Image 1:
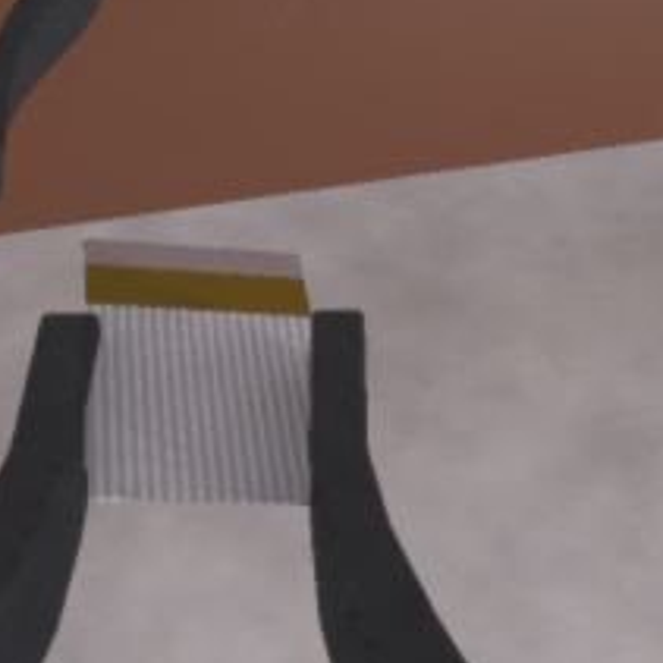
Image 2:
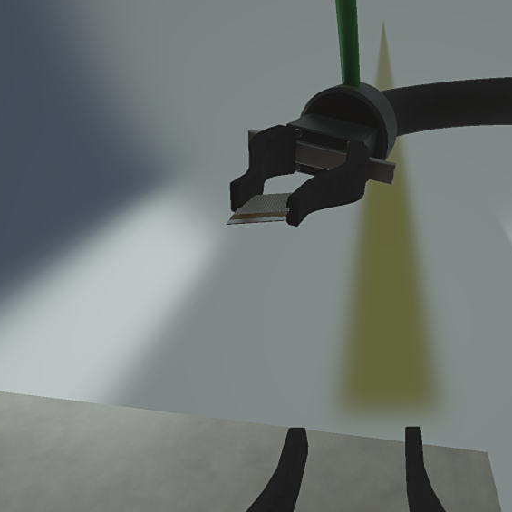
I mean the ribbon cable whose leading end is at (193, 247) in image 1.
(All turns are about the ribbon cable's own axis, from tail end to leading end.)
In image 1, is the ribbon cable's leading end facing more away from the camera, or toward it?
away
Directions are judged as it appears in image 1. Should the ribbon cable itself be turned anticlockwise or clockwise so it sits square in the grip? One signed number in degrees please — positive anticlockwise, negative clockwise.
+14.1
